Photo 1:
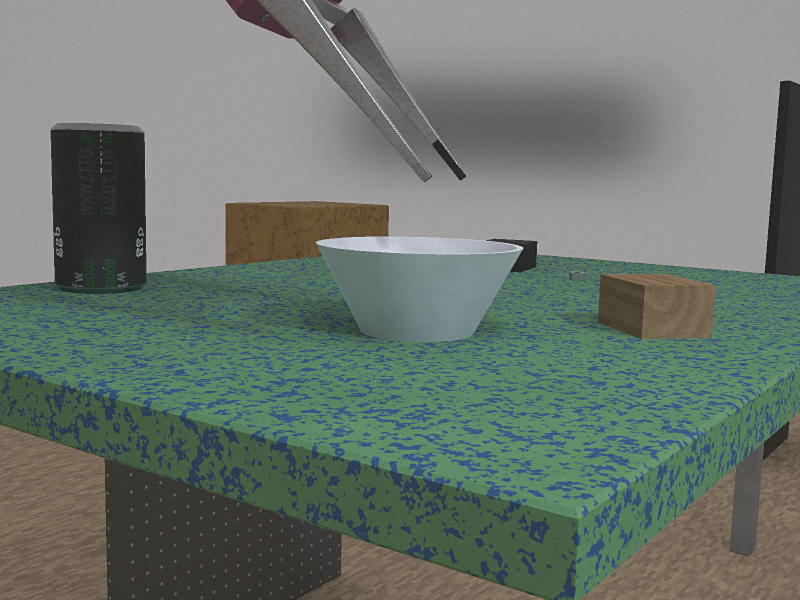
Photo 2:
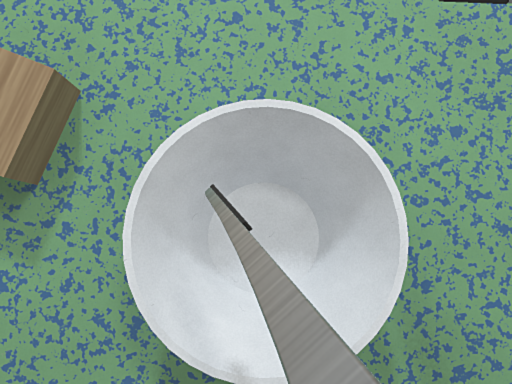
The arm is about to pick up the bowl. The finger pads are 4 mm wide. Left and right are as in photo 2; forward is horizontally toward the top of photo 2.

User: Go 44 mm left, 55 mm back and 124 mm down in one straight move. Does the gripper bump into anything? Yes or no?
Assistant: Yes
